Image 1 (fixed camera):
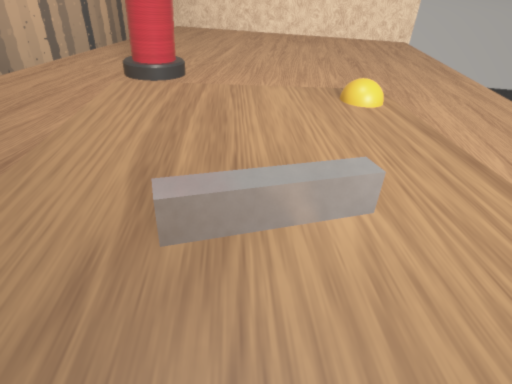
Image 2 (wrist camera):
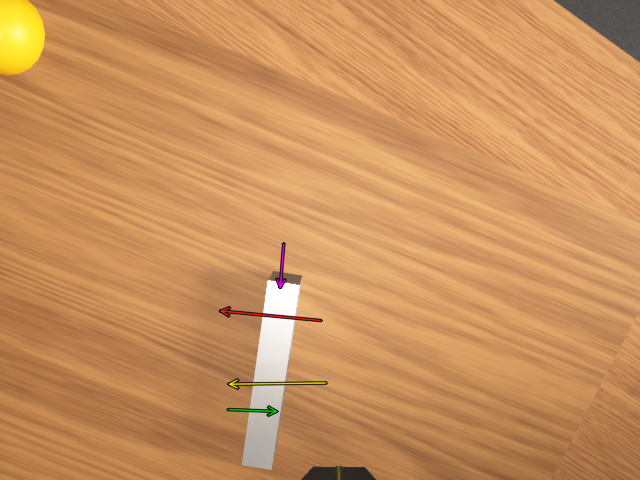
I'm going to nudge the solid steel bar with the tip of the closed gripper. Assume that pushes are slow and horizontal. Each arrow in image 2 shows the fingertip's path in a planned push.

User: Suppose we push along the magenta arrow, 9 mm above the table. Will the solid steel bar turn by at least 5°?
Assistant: No.
